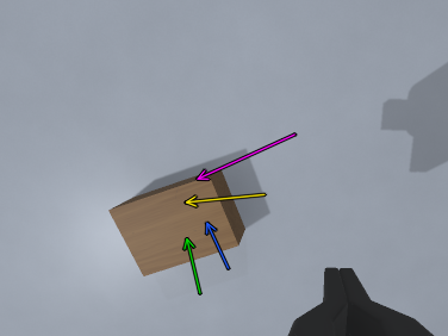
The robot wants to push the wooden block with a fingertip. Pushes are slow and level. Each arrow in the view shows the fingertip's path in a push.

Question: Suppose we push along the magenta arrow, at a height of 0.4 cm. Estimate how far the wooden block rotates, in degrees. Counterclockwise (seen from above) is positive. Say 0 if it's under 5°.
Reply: 22

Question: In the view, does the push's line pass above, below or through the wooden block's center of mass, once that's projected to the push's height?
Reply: Above it

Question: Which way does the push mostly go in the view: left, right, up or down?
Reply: left

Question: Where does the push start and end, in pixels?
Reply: From (294, 134) to (198, 178)
